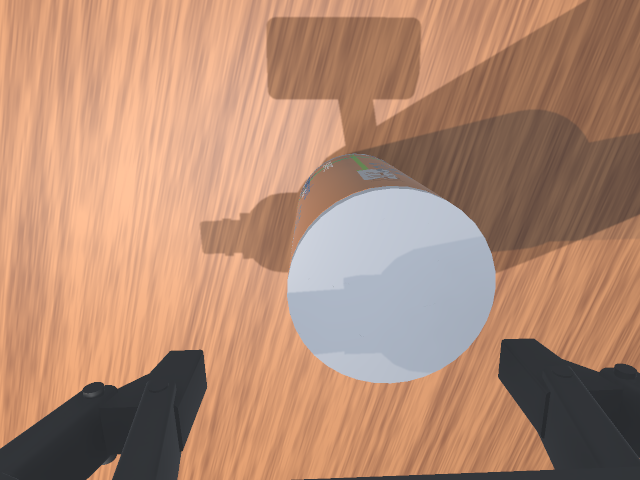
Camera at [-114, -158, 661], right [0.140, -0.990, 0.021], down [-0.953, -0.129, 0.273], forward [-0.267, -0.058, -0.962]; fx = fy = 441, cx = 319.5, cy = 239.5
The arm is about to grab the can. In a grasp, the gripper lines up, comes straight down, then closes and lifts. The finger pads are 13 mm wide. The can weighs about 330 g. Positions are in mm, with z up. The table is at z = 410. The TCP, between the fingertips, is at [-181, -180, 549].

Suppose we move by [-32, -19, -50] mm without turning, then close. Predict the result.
The fingers miss it, and close on air.

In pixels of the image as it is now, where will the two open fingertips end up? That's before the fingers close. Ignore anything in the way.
[274, 373] and [476, 366]

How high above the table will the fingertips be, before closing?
88 mm

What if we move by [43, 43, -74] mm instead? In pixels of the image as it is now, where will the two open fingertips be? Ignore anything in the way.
[148, 169] and [352, 163]

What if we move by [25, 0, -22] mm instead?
[226, 262] and [490, 253]

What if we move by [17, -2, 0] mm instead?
[218, 317] and [522, 307]

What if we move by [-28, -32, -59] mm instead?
[304, 358] and [498, 352]
